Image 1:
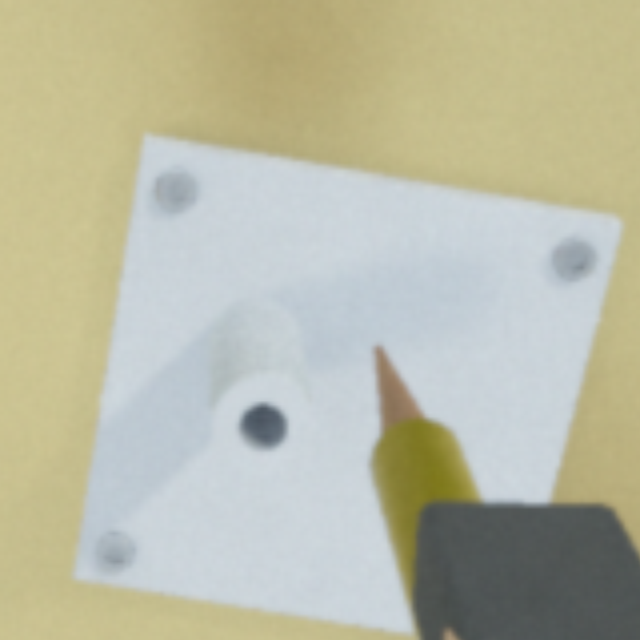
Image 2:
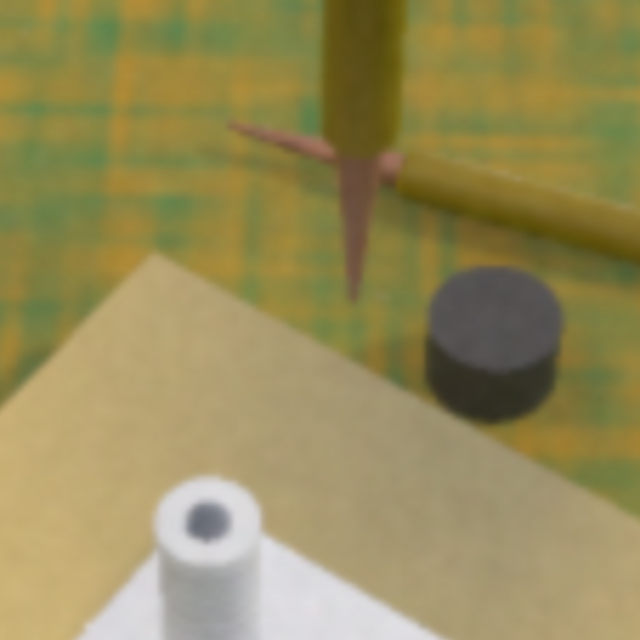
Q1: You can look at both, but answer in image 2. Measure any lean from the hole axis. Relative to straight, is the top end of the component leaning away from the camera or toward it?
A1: It leans 3.9 degrees toward the camera.

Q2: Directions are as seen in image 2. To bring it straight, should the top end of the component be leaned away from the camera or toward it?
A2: Lean it 3.9 degrees away from the camera.

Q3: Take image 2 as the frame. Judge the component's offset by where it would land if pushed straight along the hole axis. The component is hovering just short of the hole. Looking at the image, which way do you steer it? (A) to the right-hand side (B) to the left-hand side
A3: B

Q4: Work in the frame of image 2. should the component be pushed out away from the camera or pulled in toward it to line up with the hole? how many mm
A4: pulled in toward the camera, 11.1 mm

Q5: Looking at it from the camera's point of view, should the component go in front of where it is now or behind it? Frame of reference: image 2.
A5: front

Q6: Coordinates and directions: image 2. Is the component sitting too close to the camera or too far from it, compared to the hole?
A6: Too far
